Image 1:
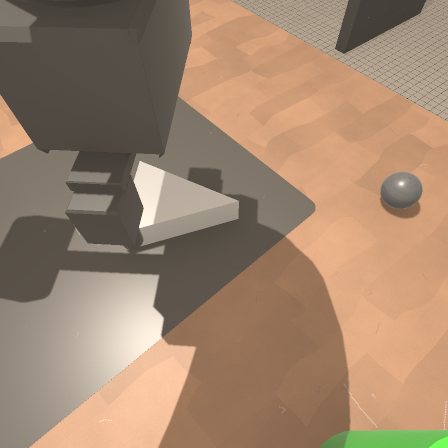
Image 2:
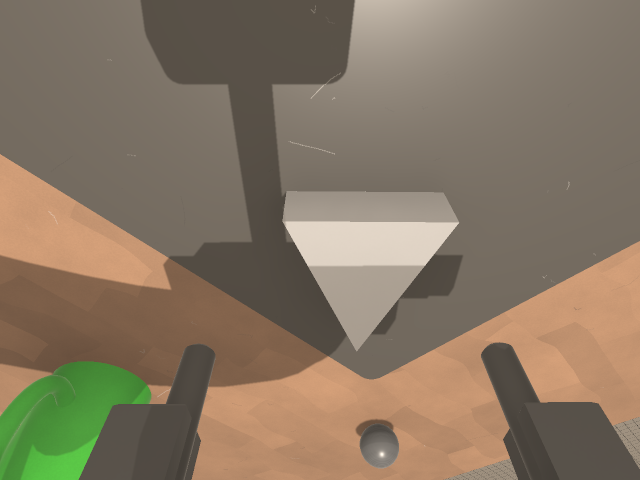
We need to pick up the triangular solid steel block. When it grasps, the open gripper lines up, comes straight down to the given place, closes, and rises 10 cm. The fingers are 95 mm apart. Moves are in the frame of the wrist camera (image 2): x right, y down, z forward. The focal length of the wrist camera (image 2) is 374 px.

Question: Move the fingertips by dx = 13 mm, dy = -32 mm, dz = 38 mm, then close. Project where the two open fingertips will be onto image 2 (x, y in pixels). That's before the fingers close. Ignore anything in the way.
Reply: (266, 257) and (472, 256)

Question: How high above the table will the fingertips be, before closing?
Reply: 16 mm

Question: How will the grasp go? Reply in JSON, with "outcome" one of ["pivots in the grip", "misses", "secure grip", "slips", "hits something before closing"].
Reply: {"outcome": "secure grip"}

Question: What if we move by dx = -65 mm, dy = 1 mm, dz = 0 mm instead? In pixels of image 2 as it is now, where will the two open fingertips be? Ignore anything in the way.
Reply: (34, 353) and (298, 352)

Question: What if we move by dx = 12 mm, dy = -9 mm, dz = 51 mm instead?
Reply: (269, 302) and (461, 301)

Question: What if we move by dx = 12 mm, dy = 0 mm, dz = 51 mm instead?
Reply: (267, 320) and (459, 319)

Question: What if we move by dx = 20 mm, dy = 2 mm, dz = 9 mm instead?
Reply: (273, 349) and (521, 348)
